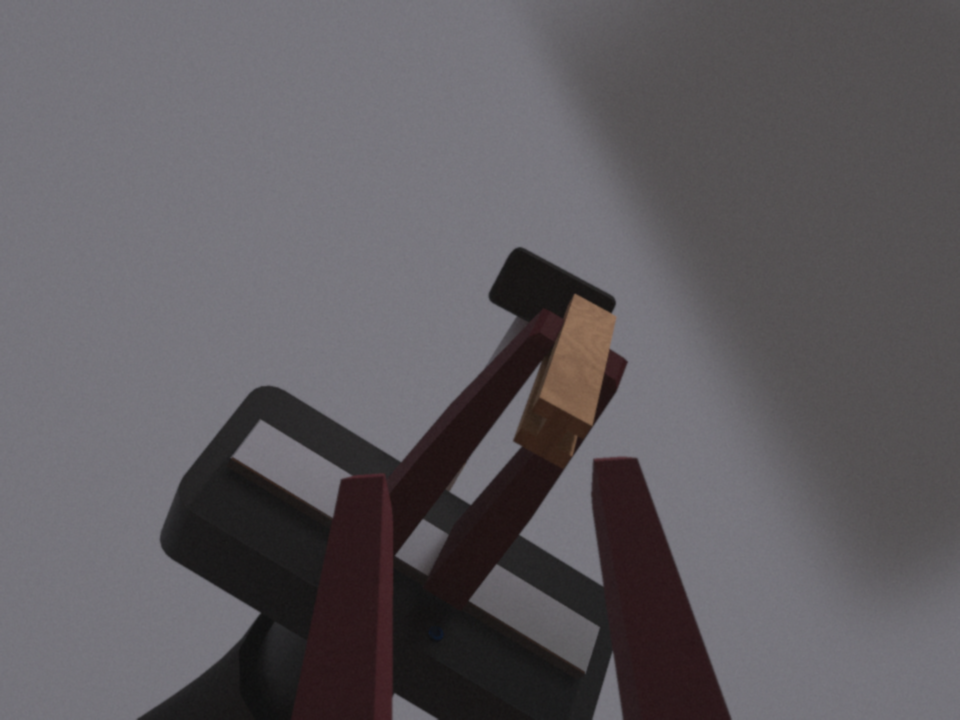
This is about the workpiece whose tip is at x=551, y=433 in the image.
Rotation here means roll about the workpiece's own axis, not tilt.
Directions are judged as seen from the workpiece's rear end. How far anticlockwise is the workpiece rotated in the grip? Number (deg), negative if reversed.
-4
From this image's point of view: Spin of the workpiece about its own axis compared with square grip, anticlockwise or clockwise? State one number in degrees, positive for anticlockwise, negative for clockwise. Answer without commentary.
4
